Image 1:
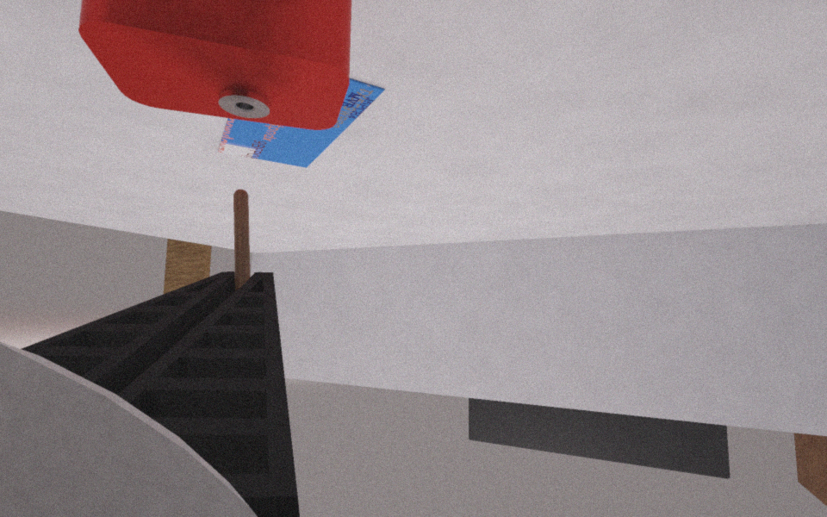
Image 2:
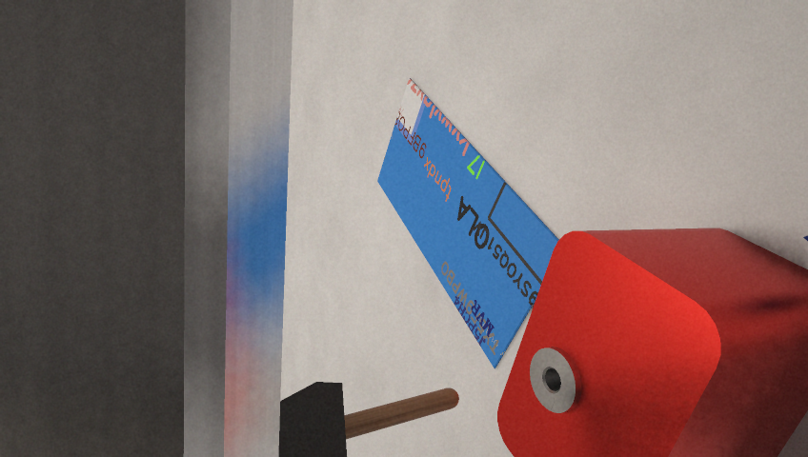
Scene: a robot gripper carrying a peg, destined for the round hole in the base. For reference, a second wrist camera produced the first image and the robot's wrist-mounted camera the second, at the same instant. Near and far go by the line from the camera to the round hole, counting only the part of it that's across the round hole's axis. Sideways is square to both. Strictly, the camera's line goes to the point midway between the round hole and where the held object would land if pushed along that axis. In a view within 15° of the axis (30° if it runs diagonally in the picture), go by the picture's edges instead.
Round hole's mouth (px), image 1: (244, 107)
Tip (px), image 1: (240, 189)
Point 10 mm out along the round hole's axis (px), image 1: (242, 138)
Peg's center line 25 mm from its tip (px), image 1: (242, 270)
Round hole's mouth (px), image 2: (551, 380)
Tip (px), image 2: (457, 396)
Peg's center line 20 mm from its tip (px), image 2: (372, 419)
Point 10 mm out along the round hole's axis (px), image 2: (518, 386)
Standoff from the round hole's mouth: 26.0 mm
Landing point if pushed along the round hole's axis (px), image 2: (548, 378)
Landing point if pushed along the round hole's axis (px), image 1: (245, 108)
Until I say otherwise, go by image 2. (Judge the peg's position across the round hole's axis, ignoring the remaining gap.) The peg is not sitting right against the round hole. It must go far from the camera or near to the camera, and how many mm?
Near to the camera, by 0.8 mm.
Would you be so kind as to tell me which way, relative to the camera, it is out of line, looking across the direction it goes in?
Away from the camera
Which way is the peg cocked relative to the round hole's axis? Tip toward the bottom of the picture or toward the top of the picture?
Up
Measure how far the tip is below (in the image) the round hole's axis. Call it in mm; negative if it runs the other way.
-0.6
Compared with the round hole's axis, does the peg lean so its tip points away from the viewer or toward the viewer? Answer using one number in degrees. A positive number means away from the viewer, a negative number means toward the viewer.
-2
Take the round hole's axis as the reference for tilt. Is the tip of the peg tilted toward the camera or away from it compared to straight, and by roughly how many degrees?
Toward the camera, 2°
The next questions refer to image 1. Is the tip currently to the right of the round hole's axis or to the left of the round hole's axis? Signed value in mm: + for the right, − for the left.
0.3
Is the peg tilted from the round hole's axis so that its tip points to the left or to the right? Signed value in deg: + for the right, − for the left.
-4
